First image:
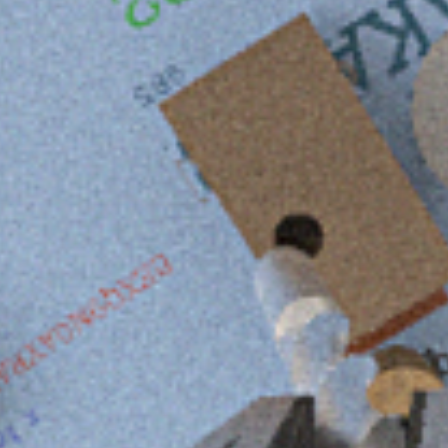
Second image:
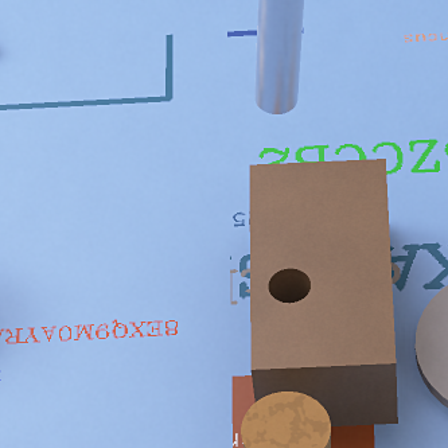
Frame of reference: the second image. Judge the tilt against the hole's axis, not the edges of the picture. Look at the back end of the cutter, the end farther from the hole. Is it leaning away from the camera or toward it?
Toward it

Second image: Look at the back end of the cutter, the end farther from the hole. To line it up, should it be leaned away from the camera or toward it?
Away

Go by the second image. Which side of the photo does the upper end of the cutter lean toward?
The right.

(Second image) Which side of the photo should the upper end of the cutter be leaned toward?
The left.

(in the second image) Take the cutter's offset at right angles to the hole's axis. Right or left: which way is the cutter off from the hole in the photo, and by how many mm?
Right, 1.2 mm

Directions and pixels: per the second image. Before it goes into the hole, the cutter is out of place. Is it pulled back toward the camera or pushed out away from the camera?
Pushed out
